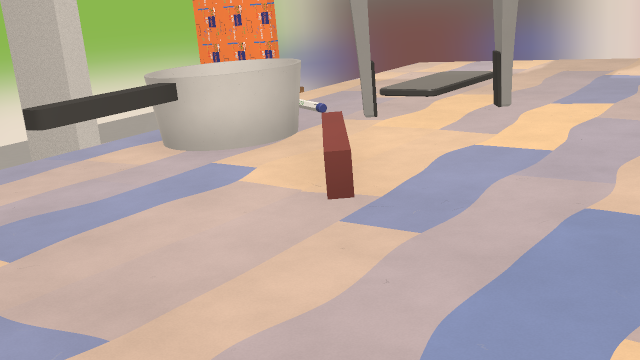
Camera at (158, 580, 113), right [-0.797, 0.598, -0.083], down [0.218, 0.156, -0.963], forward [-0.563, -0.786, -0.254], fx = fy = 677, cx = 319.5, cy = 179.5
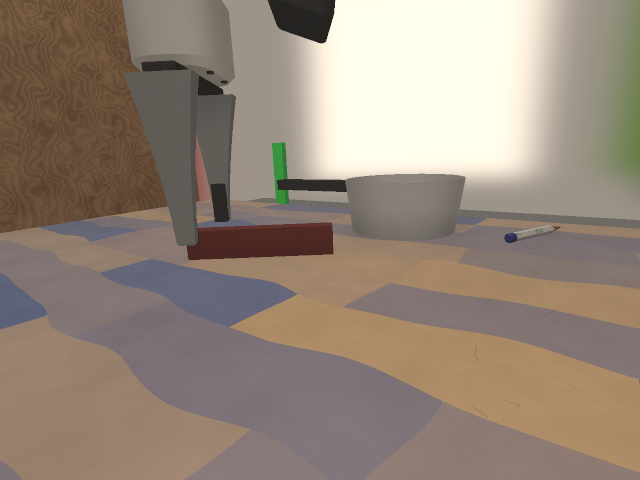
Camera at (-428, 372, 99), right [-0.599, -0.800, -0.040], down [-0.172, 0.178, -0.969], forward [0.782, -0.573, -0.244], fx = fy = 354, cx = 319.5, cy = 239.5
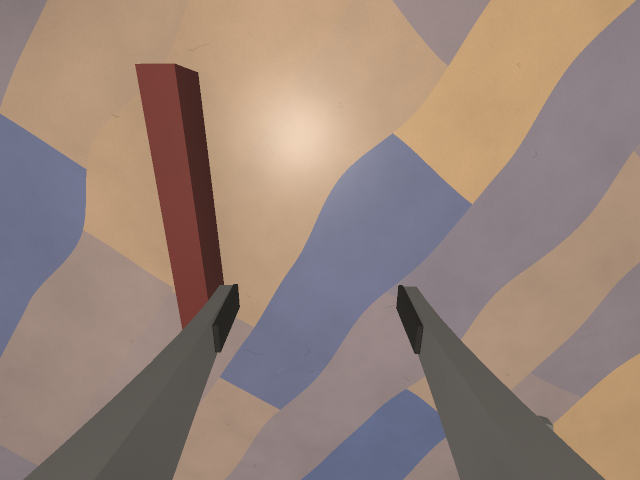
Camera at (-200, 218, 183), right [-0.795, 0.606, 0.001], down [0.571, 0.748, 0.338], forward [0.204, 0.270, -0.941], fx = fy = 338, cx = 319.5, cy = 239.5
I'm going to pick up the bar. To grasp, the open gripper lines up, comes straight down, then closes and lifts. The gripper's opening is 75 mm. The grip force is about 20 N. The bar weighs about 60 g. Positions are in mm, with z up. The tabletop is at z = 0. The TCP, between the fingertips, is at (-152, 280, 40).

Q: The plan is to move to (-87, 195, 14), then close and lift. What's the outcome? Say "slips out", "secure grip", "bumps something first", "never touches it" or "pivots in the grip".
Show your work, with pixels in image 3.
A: Open fingertips: (47, 222) and (191, 223)
Their height above the table: 14 mm
Way in: a finger hits the bar at (183, 220).
Answer: bumps something first

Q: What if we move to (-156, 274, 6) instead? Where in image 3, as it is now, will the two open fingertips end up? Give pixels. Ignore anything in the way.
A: (251, 252) and (384, 253)

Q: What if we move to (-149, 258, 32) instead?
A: (207, 257) and (362, 258)

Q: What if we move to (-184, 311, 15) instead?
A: (331, 281) and (467, 282)

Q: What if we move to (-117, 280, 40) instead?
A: (187, 333) and (338, 334)

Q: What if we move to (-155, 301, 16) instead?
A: (277, 297) and (412, 298)
